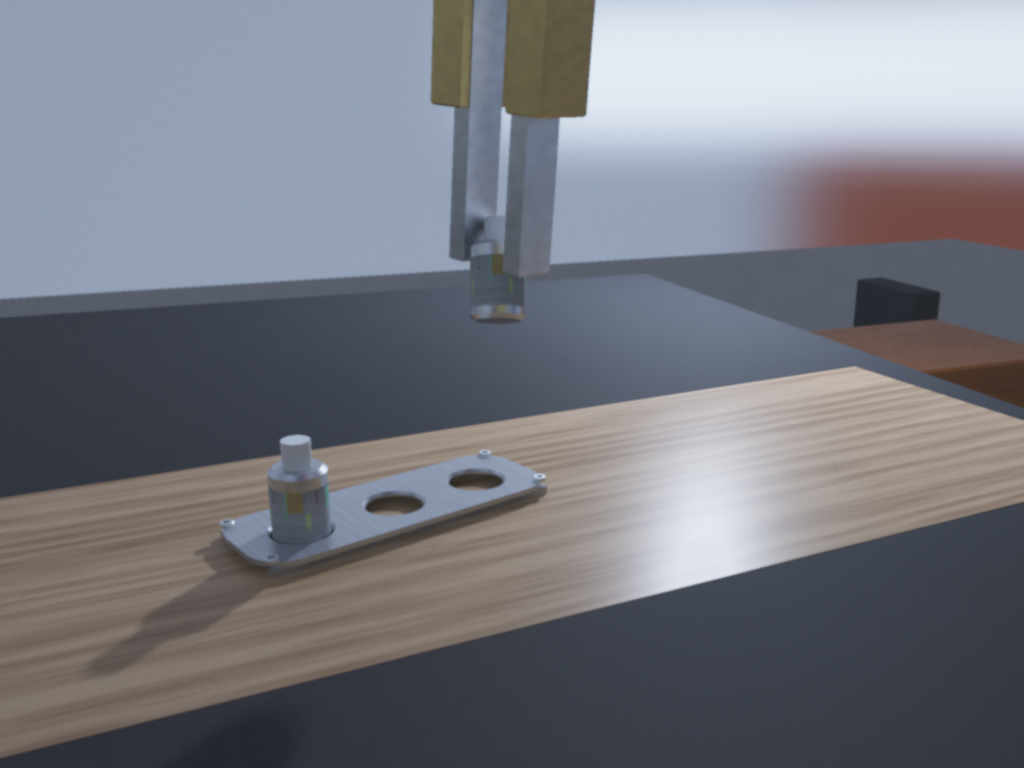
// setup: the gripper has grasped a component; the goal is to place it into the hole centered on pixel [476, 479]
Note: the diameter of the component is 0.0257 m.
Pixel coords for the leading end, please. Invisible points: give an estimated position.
(497, 320)

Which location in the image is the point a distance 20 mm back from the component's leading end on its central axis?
(497, 278)

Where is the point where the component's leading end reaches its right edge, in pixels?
(521, 320)

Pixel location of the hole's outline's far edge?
(476, 469)

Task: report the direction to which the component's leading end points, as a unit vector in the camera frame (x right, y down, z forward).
[0.00, 1.00, -0.07]

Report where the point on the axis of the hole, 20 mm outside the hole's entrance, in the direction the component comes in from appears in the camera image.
(475, 441)

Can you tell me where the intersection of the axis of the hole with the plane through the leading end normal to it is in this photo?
(473, 315)

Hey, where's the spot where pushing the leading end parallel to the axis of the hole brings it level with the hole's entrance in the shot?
(499, 488)

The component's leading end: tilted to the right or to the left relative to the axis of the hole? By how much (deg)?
1° left

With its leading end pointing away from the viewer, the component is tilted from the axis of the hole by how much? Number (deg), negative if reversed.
-20

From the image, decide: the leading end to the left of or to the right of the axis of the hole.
Right

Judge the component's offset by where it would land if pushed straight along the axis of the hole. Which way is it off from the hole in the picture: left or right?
Right

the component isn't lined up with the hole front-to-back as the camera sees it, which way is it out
forward, toward the camera

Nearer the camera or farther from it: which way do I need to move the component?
Farther from it.
